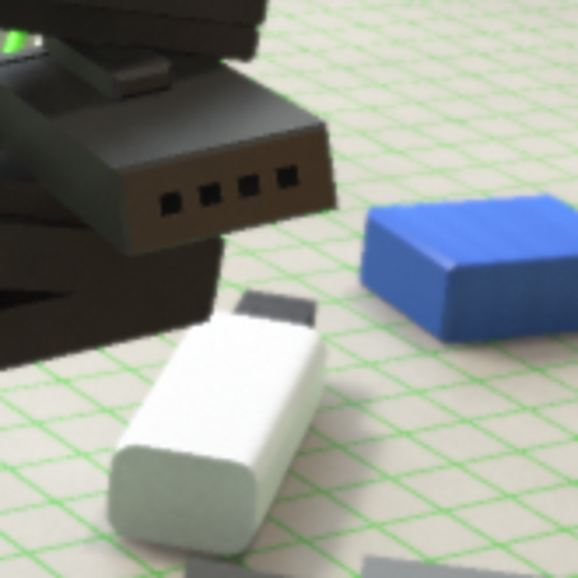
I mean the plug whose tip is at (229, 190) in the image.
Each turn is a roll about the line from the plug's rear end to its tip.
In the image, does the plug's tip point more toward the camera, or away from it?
toward

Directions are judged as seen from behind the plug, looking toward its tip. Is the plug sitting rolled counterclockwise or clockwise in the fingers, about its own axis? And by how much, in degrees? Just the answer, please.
clockwise, 19°
